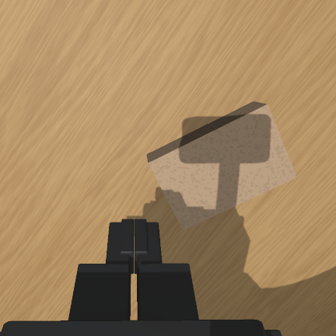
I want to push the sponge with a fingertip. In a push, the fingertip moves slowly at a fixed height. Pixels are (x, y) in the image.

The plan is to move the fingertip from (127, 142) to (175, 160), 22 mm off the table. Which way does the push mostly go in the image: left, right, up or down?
right

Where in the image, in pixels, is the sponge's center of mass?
(218, 165)

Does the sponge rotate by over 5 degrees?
Yes.
